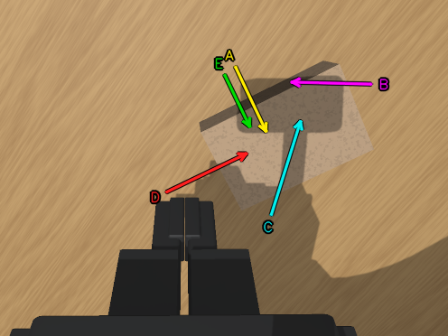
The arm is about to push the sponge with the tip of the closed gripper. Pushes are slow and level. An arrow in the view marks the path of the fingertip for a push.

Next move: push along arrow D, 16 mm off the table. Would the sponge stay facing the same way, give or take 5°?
Yes

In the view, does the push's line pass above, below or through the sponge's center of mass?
Through it

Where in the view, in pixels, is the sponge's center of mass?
[282, 135]

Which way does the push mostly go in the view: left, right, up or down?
right

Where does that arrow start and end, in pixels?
From [166, 192] to [246, 153]
